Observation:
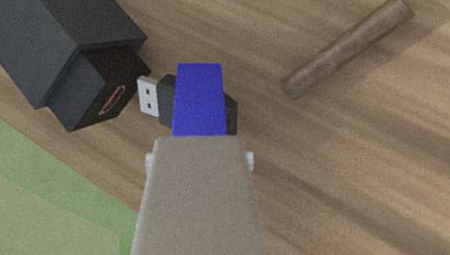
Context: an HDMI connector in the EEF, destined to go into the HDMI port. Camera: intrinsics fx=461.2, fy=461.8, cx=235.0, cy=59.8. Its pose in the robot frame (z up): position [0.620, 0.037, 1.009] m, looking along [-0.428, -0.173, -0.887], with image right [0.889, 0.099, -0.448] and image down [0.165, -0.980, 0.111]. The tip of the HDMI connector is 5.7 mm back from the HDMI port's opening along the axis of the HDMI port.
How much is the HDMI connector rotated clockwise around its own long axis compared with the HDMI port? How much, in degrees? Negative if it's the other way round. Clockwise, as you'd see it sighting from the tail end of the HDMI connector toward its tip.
-22
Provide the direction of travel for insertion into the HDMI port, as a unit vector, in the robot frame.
[-0.81, 0.58, 0.00]
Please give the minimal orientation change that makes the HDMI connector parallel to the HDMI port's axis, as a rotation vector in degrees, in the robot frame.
[-2, -2, -30]
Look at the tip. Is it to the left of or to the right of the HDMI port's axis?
Right
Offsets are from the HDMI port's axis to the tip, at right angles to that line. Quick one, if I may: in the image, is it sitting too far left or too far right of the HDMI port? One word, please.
right
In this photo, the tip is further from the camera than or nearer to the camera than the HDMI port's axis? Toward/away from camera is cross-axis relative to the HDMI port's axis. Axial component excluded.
Nearer
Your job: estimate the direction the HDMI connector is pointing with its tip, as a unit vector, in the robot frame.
[-0.99, 0.10, 0.05]
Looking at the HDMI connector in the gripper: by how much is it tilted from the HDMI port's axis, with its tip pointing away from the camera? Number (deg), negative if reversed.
17
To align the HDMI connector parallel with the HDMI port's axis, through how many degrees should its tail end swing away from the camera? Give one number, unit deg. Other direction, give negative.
17
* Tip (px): [142, 91]
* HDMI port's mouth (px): [113, 99]
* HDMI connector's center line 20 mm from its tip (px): [190, 108]
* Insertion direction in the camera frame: [-0.67, -0.70, 0.25]
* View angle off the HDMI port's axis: 69 degrees
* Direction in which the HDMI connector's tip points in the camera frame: [-0.89, -0.26, 0.37]
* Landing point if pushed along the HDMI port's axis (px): [132, 80]
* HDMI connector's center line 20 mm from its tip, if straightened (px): [177, 133]
